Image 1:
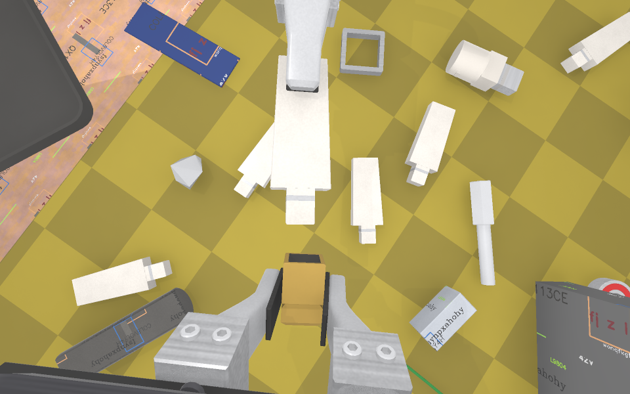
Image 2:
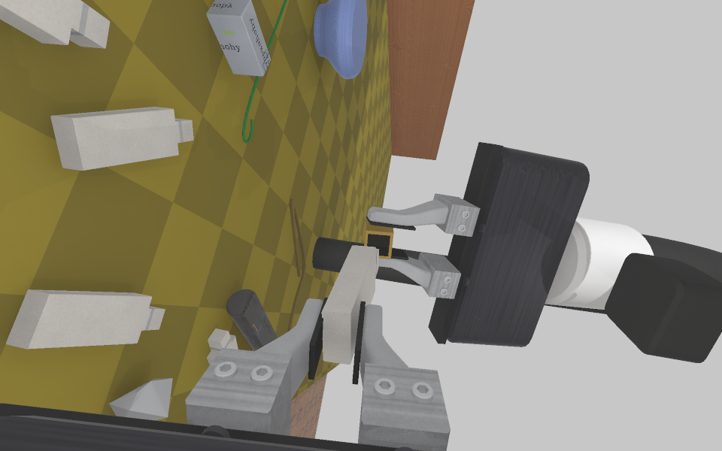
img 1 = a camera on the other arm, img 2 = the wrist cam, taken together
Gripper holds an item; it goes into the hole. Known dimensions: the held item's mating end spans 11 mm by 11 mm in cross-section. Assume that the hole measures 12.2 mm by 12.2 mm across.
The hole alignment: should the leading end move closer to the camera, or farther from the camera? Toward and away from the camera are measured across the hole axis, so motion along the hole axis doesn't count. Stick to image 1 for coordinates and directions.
closer
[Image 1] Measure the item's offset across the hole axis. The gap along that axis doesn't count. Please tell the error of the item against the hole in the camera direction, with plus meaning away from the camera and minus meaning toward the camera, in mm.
+4.7 mm
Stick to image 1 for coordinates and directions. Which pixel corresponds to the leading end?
(299, 224)
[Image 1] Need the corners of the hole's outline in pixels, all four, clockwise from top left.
(289, 253), (318, 254), (321, 263), (288, 261)
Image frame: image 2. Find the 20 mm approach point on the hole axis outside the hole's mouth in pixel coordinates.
(377, 259)
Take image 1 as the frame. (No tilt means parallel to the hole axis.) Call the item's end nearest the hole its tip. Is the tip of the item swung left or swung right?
It's swung right.
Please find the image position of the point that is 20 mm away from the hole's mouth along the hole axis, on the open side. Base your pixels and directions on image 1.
(307, 207)
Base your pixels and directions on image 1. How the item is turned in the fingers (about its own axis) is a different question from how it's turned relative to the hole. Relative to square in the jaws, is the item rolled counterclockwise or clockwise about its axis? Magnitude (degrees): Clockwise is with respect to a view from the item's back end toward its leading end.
counterclockwise, 4°
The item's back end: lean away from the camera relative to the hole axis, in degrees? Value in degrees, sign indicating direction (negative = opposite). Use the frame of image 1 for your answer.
7
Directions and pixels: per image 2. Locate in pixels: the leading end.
(368, 257)
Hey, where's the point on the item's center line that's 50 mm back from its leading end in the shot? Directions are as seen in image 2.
(347, 310)
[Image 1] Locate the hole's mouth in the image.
(304, 258)
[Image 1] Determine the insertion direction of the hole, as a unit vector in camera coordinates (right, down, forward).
[-0.05, 1.00, 0.05]
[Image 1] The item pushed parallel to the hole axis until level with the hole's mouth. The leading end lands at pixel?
(297, 254)
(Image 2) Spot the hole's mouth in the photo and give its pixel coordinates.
(378, 245)
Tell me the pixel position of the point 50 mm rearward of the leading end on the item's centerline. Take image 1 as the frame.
(301, 102)
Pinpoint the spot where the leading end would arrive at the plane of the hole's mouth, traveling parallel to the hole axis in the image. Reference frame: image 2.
(369, 248)
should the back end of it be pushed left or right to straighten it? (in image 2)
right
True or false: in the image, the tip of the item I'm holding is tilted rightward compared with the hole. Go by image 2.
True
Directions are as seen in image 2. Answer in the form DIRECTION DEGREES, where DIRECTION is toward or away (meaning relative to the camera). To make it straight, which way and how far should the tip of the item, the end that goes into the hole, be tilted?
away 2
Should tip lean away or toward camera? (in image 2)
away
